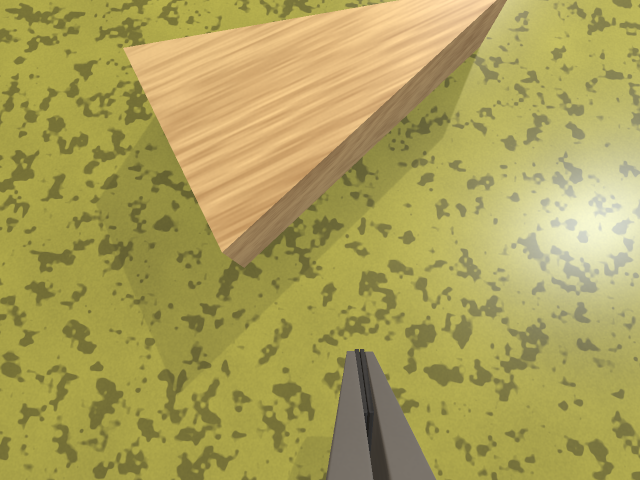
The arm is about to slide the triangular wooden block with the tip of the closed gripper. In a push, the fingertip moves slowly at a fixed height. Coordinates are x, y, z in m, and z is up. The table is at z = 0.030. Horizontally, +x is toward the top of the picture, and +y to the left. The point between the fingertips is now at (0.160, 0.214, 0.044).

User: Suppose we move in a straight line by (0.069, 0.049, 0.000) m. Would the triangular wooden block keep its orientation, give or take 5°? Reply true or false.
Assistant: false

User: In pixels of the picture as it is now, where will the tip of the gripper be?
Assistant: (190, 129)

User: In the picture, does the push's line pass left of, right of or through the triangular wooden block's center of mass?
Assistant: Left of it

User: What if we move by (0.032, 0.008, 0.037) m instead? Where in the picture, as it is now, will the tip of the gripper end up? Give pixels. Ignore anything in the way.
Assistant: (332, 213)
